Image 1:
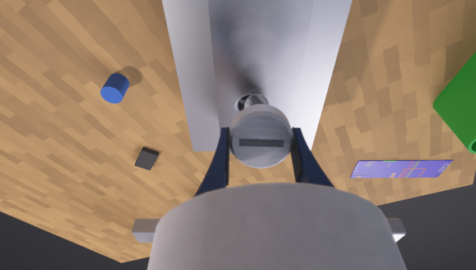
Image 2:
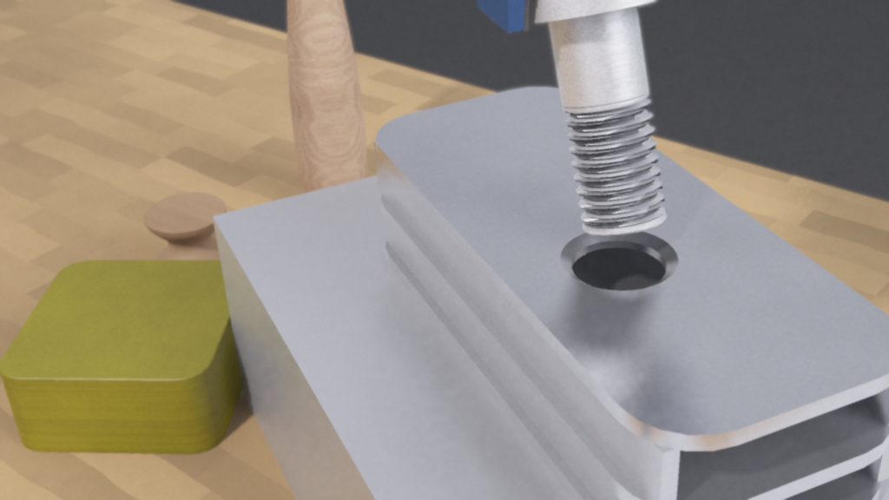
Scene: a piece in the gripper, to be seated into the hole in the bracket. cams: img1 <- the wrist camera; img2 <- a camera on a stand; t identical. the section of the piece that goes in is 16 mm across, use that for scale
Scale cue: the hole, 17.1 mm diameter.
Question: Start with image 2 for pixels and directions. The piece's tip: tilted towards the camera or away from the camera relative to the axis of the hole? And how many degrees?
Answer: Towards, 15°
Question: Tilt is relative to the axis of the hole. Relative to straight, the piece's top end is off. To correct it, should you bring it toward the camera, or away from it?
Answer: toward
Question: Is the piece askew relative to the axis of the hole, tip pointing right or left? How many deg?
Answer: Right, 10°
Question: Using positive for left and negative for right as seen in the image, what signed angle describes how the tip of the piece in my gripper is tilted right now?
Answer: -10°
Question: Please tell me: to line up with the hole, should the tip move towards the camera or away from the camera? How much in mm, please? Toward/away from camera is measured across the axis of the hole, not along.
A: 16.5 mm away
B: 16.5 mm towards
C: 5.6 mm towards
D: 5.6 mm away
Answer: C
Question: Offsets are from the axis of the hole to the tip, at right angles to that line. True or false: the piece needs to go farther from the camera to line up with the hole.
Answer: False
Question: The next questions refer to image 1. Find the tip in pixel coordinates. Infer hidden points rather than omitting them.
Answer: (256, 105)
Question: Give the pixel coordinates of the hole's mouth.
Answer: (250, 106)
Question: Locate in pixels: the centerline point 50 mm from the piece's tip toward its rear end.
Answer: (261, 142)
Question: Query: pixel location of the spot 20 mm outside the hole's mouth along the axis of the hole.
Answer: (251, 127)
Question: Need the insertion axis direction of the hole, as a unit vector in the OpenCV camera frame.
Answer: [0.00, -0.71, 0.71]
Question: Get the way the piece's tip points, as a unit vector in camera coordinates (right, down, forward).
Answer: [0.02, -0.45, 0.89]
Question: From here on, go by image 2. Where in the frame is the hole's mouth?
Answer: (618, 258)
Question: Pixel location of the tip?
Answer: (624, 224)
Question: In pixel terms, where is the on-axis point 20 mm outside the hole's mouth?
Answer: (622, 159)
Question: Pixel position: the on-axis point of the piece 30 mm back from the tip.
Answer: (599, 61)
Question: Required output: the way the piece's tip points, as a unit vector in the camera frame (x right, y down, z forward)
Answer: [0.19, 0.95, 0.25]
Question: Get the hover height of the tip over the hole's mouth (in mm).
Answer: 3.9 mm
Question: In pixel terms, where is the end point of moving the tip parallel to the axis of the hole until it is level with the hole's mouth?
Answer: (623, 242)
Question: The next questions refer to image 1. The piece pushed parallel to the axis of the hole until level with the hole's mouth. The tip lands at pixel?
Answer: (256, 101)
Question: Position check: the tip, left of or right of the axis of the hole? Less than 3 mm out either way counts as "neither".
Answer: Right
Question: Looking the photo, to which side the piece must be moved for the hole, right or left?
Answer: Left
